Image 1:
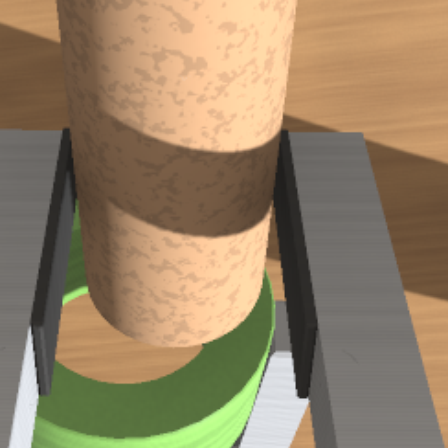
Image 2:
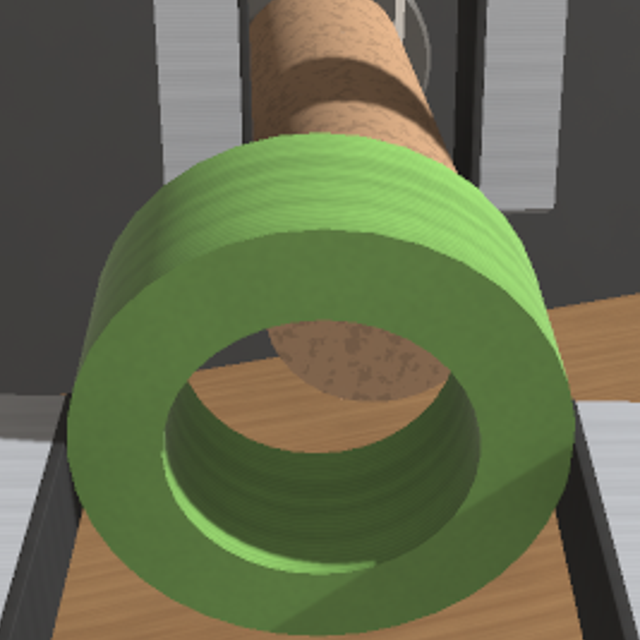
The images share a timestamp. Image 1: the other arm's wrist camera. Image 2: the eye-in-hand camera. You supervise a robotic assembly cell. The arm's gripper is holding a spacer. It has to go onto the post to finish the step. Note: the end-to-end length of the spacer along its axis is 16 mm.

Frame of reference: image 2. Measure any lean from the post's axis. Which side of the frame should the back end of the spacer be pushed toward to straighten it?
Right
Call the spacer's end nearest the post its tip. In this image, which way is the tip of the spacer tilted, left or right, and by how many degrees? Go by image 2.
Right, 4 degrees
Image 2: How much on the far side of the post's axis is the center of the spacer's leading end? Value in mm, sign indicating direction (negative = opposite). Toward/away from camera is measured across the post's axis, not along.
-1.3
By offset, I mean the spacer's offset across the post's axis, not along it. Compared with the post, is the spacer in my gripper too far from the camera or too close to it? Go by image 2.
It's too close to the camera.
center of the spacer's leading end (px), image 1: (123, 296)
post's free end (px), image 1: (174, 270)
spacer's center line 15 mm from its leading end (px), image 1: (118, 356)
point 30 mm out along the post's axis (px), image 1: (173, 391)
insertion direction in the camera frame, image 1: [0.00, -0.67, -0.74]
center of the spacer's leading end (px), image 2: (318, 341)
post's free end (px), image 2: (382, 304)
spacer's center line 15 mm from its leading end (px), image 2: (321, 445)
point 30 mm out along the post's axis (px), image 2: (437, 513)
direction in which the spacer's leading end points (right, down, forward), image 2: [-0.02, -0.59, 0.81]
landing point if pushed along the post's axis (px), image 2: (312, 307)
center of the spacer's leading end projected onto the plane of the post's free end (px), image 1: (121, 269)
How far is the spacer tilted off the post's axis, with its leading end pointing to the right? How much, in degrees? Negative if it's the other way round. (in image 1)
4
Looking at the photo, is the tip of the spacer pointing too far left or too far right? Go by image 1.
It's pointing too far right.
